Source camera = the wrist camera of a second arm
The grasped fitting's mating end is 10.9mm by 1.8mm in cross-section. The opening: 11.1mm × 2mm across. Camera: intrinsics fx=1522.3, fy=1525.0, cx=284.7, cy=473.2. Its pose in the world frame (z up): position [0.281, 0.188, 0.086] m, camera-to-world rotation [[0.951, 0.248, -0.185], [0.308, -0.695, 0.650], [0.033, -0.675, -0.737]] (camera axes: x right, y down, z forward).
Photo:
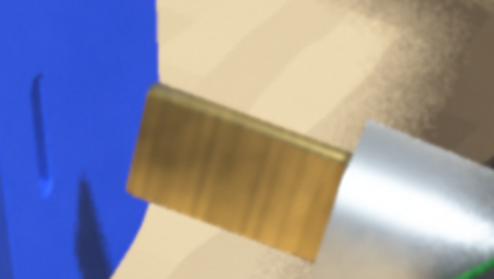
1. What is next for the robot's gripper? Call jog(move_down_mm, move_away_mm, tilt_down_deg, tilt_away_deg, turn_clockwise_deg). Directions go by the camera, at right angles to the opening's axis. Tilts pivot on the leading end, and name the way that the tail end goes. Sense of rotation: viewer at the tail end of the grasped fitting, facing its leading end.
jog(1.7, -1.3, -7, -10, -6)
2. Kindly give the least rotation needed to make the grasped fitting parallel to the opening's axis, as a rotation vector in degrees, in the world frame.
[0, -12, -3]
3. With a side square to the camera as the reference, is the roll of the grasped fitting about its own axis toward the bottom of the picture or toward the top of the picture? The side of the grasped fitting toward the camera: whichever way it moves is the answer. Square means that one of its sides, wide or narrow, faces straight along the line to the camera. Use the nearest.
Down
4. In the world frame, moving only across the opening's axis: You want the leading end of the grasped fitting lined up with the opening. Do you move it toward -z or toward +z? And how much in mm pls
-z, 1 mm
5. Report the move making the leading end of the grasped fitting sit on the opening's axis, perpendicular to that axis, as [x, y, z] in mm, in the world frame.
[0.0, -2.1, -0.5]
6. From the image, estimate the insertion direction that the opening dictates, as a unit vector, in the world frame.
[-1.00, 0.00, 0.00]
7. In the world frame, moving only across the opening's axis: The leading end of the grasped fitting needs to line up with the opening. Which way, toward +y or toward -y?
-y
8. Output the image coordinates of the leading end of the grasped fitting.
[138, 137]
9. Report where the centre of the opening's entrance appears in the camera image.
[42, 137]
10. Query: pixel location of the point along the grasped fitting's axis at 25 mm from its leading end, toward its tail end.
[422, 242]
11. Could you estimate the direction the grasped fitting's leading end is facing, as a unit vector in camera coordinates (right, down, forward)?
[-0.94, -0.34, 0.00]
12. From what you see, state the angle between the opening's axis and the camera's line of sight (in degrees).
68°
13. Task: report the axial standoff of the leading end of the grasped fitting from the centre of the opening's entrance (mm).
8 mm
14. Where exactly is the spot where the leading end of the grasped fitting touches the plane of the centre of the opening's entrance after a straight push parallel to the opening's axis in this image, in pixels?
[52, 118]
